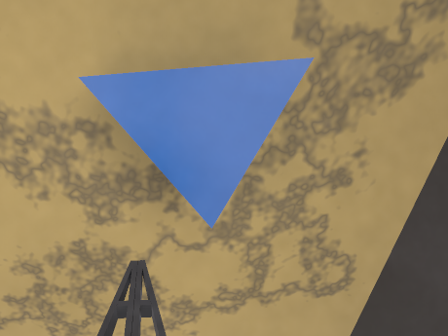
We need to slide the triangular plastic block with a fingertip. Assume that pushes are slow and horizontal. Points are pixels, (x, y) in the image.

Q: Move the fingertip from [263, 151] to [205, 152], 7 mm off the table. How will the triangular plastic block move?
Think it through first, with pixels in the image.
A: In the image, it goes mostly left.
The center of mass is at [193, 123]. Projected to the push's height, it's at [188, 119].
The push's line passes below the center of mass.
Pushing left, below the center of mass, turns it clockwise.
Answer: It slides, and turns clockwise by about 20° (seen from above).
